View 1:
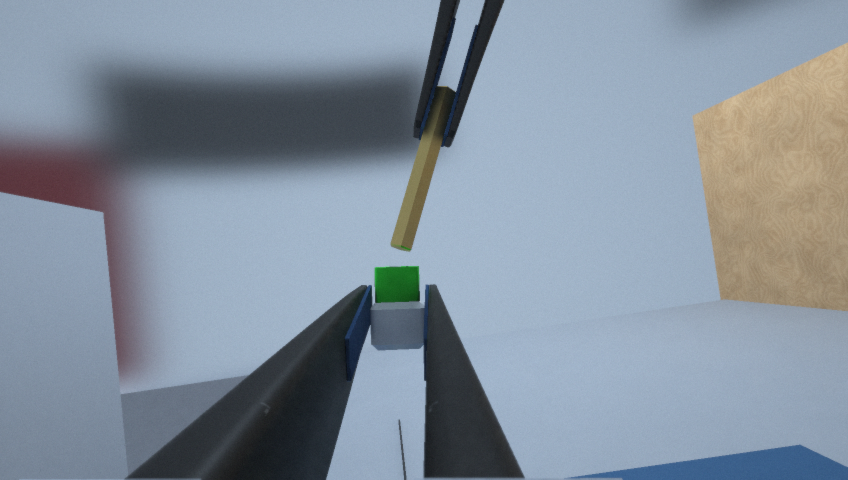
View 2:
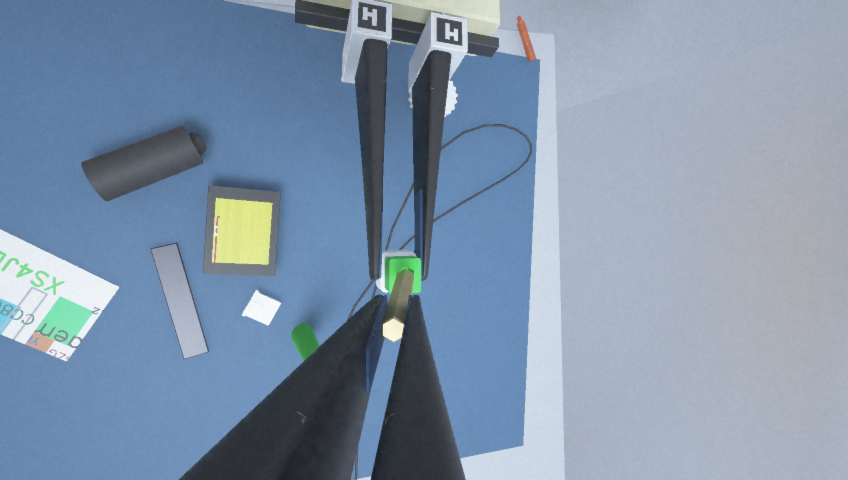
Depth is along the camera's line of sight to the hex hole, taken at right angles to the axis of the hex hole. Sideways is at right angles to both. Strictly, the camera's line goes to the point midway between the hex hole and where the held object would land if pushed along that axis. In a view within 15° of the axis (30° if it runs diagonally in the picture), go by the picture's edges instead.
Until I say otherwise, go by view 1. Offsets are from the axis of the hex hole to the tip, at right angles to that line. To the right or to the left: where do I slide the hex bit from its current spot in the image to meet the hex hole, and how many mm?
To the left, 1 mm
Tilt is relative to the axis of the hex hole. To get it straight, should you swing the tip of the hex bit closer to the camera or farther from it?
farther
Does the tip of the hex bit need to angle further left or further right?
Further right
